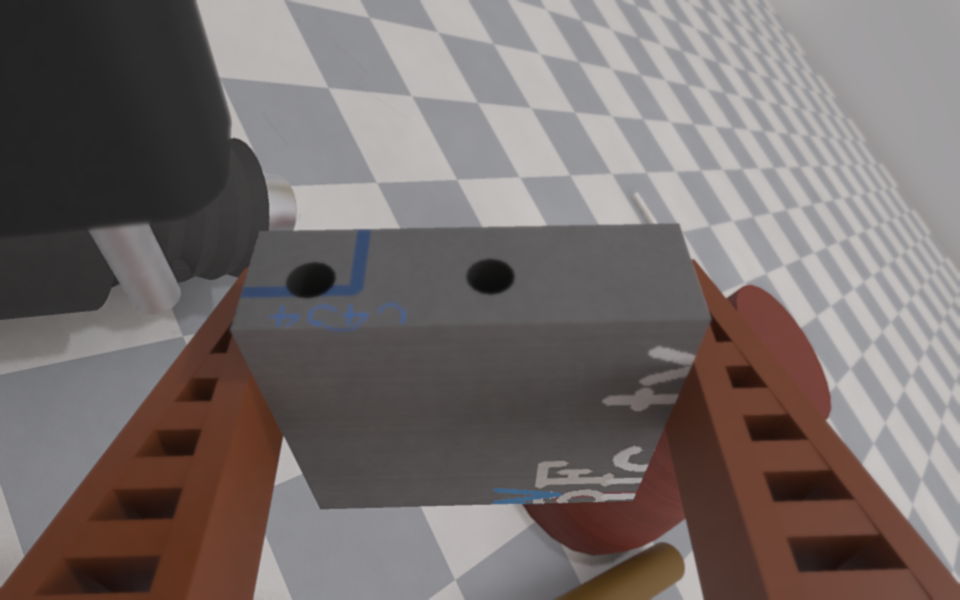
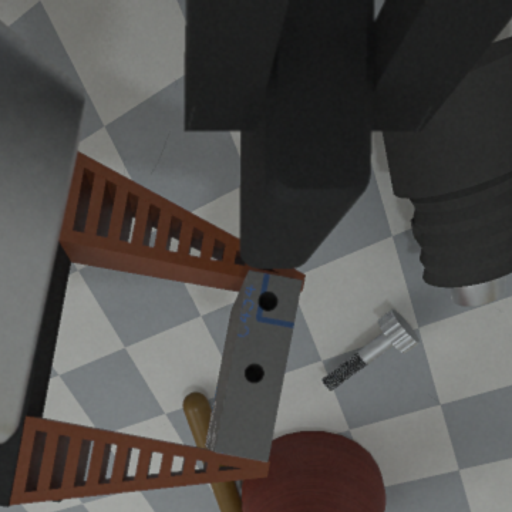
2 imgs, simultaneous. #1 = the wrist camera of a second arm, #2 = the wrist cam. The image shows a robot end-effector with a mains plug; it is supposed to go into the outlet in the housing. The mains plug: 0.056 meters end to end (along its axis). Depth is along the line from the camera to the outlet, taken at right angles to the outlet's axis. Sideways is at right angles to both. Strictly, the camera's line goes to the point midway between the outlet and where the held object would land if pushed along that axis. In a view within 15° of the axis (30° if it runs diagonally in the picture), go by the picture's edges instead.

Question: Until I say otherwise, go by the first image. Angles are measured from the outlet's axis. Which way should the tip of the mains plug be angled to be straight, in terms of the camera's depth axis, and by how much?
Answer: Toward the camera, 2°
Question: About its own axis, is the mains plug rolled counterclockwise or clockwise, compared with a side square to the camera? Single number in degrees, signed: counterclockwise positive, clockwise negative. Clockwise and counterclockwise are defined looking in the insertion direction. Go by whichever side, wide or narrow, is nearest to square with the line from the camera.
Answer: -33
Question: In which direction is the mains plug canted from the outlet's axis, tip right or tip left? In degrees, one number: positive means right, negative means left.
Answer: -2
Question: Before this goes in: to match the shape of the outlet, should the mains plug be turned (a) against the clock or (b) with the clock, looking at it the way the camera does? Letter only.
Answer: b
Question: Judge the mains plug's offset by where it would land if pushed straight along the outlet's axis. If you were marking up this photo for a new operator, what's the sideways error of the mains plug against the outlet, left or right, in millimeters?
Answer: Left, 31 mm
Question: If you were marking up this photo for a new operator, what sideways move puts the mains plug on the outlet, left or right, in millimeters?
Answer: Right, 31 mm
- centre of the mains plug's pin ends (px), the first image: x=54, y=313
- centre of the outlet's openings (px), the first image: x=401, y=278
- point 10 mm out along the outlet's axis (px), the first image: x=390, y=206
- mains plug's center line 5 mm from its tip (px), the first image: x=28, y=279
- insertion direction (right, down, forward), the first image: [0.00, 0.65, 0.76]
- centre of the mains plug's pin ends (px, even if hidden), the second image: x=264, y=204
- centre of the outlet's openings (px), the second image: x=261, y=337
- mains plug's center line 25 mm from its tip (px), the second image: x=282, y=157
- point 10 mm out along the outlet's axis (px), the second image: x=267, y=330
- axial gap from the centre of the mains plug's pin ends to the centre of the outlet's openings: 2 mm
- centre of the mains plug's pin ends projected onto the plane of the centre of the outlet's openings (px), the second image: x=263, y=208
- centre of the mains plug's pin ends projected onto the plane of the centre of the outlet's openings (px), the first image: x=65, y=327
